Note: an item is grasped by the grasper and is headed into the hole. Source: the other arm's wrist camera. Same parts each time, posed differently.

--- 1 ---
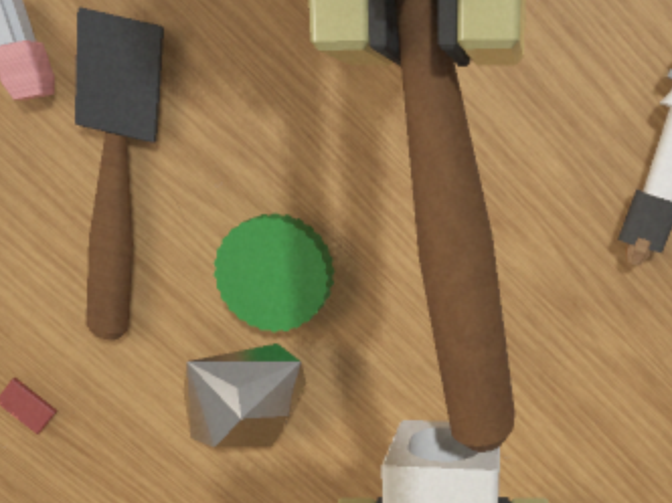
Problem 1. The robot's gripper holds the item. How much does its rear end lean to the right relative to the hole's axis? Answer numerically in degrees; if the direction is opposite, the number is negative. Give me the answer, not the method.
-9
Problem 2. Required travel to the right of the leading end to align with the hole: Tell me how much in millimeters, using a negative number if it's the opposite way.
-7.9
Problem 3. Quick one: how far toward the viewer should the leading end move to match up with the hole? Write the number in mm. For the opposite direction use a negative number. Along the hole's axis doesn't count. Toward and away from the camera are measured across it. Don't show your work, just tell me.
-0.3
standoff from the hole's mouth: 1.6 mm

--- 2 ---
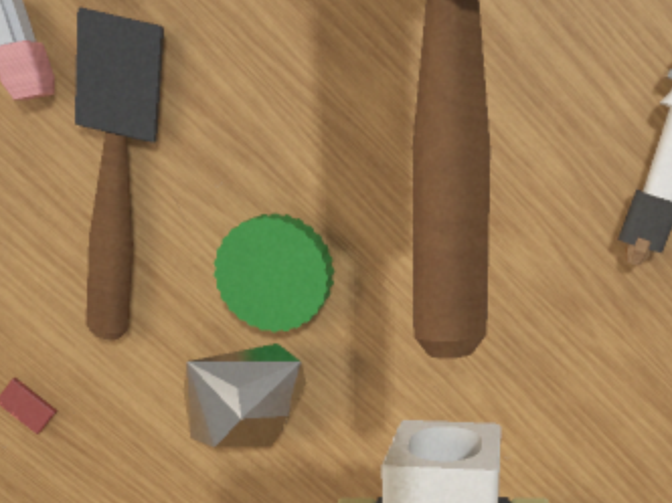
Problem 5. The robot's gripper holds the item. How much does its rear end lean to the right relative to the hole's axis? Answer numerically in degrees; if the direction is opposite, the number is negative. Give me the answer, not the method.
0
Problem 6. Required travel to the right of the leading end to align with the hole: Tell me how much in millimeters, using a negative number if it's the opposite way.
-0.8
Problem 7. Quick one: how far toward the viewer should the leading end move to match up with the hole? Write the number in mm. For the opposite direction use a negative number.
+10.2
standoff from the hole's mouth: 15.4 mm

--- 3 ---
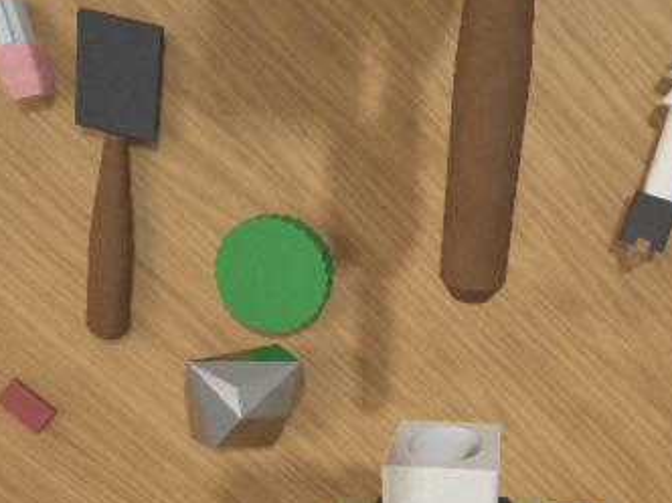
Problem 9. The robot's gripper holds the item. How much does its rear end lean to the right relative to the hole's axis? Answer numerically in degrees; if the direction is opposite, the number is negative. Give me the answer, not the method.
+4
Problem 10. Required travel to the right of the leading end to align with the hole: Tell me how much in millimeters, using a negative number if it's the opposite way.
-4.5
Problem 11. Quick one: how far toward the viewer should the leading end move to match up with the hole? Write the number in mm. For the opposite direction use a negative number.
+2.6
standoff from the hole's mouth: 29.4 mm

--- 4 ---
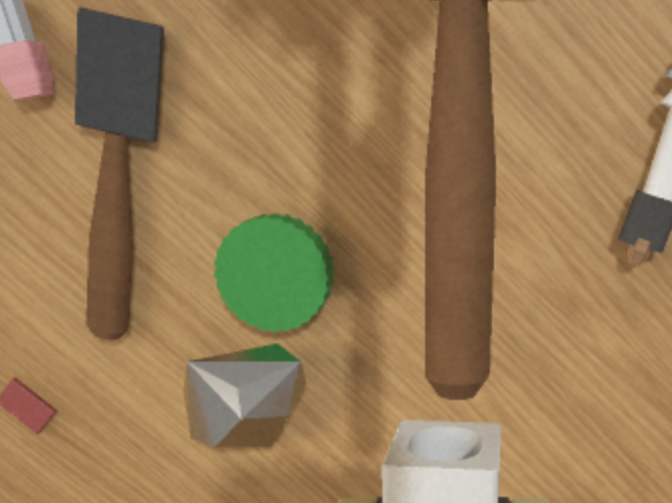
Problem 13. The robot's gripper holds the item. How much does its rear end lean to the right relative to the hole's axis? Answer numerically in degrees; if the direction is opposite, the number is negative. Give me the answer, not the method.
0
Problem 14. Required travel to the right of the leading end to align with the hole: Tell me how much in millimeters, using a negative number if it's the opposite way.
-2.2
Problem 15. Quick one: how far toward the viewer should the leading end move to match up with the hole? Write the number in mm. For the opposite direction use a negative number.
-0.2
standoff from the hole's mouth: 10.7 mm

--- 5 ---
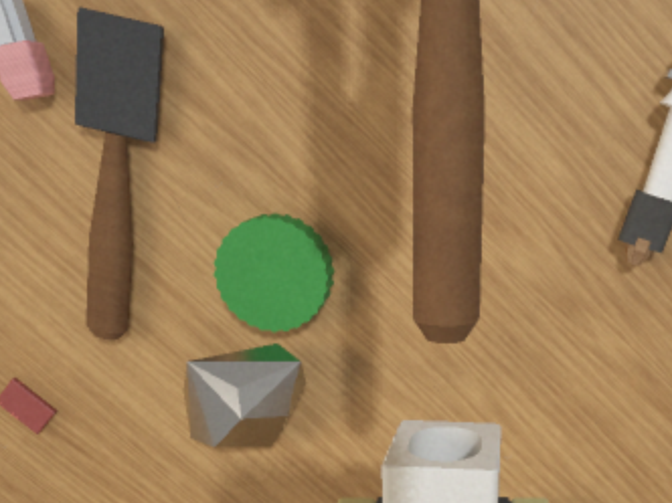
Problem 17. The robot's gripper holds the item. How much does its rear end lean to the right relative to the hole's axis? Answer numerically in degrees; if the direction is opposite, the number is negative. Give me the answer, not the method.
0
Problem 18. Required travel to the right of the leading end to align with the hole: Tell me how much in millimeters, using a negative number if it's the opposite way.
0.0
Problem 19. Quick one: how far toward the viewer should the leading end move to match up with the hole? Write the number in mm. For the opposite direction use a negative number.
0.0
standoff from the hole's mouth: 21.4 mm

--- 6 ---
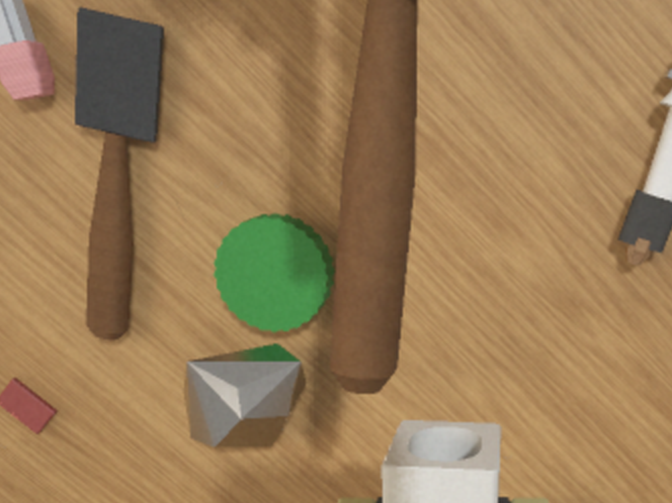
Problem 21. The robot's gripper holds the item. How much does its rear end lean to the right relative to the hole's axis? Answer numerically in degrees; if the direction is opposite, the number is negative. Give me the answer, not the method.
+6
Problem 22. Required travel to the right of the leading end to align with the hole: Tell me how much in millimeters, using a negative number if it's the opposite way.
+16.0
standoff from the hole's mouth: 11.7 mm

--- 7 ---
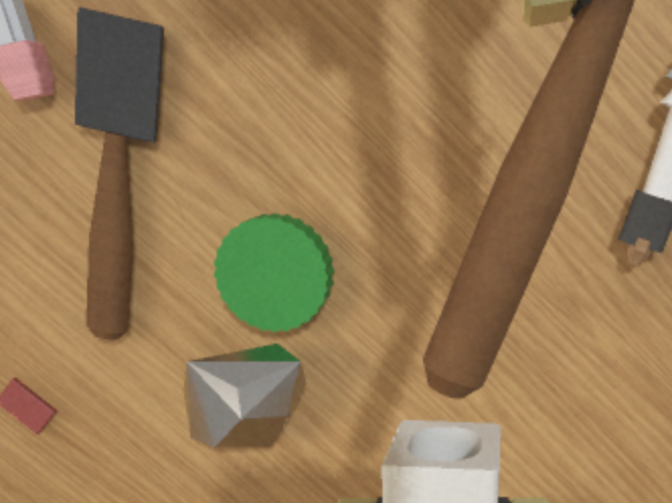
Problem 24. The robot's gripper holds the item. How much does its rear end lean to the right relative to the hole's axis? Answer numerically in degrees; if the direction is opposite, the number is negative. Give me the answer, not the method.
+21
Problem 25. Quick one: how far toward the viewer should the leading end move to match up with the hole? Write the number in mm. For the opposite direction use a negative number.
-3.2
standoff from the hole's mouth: 12.5 mm

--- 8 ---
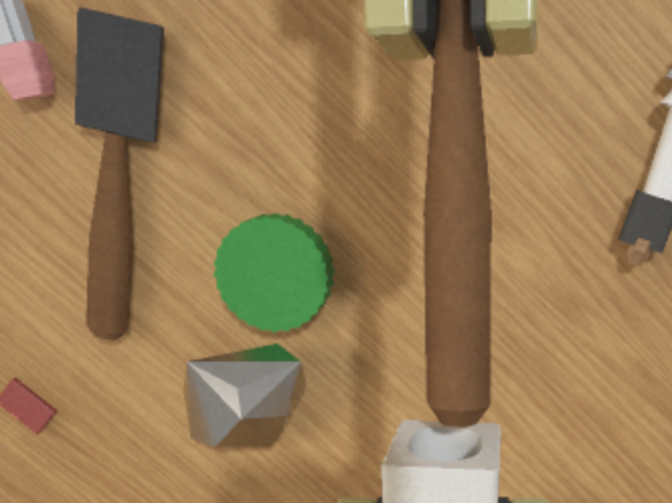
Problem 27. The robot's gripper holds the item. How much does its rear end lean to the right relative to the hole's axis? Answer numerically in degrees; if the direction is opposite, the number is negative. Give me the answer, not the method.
-1
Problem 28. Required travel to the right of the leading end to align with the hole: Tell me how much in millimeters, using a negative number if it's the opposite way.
-2.4
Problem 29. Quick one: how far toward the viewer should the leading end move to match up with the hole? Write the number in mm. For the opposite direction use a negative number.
+1.9
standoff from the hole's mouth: 3.9 mm
